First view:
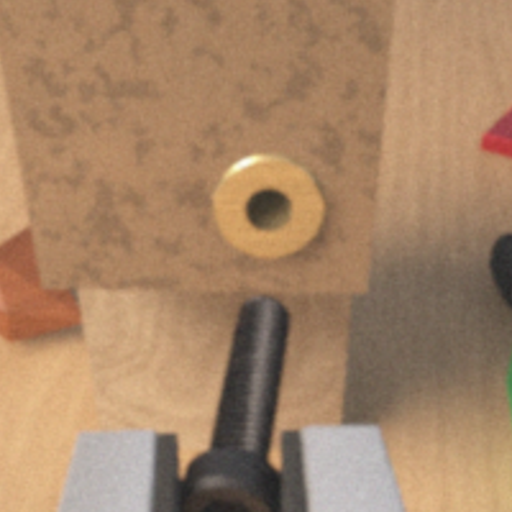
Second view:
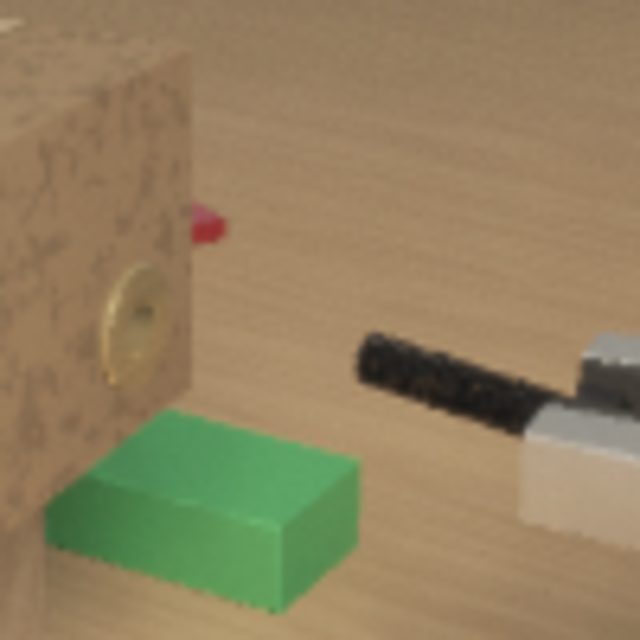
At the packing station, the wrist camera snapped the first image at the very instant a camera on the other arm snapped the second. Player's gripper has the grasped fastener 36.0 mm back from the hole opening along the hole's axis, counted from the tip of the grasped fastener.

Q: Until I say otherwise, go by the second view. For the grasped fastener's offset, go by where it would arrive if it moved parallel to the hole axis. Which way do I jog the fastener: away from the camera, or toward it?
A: away
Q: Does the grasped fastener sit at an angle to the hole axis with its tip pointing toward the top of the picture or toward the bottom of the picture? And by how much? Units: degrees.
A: Up, 5°
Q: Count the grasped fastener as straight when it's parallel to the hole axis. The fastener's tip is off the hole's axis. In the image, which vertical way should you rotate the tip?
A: Down
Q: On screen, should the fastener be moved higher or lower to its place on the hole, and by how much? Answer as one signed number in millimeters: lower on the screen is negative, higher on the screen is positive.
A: -3 mm
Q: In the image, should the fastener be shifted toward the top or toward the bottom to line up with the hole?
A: Toward the bottom
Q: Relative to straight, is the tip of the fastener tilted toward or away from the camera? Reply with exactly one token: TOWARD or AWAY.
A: AWAY
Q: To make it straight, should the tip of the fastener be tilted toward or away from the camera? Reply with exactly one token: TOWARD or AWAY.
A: TOWARD
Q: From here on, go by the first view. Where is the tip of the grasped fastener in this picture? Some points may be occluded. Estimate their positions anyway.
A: [264, 316]
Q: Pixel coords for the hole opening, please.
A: [268, 210]
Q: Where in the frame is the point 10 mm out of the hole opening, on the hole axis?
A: [268, 241]
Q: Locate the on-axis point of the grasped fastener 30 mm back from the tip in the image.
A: [236, 468]
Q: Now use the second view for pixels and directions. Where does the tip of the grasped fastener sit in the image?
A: [366, 357]
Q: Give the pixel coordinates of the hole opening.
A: [140, 327]
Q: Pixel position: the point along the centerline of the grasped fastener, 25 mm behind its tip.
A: [528, 411]
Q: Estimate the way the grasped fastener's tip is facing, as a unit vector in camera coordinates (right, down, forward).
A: [-0.83, -0.35, 0.44]
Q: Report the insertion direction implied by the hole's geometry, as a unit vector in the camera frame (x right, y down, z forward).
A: [-0.88, -0.26, 0.40]
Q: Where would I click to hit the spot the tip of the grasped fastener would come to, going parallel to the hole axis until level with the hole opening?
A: [139, 308]
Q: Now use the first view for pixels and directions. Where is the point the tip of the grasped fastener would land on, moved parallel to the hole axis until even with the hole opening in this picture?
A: [267, 192]
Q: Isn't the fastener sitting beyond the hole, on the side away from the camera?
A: No
